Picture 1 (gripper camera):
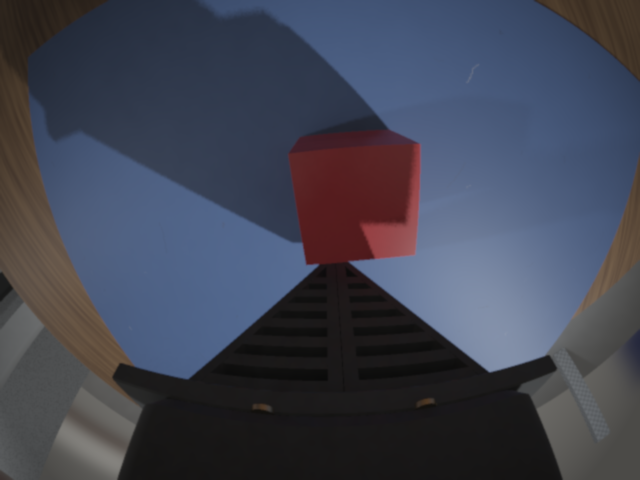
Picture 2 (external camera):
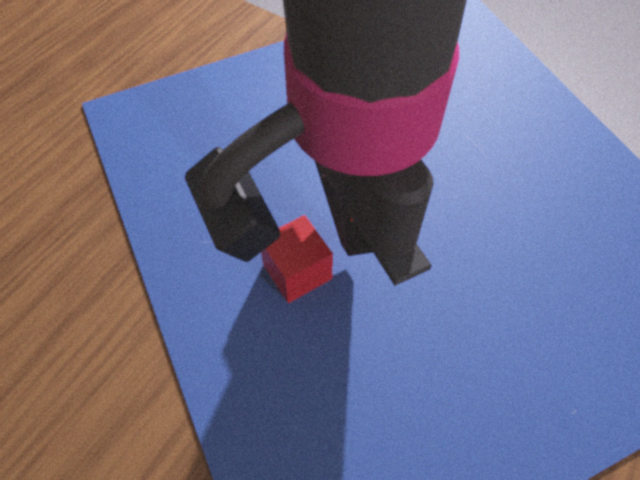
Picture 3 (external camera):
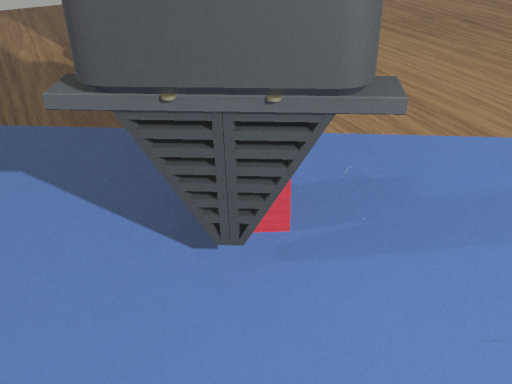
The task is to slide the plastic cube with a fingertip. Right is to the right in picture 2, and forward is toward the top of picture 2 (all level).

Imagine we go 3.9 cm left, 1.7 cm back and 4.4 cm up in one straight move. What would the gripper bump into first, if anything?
The plastic cube
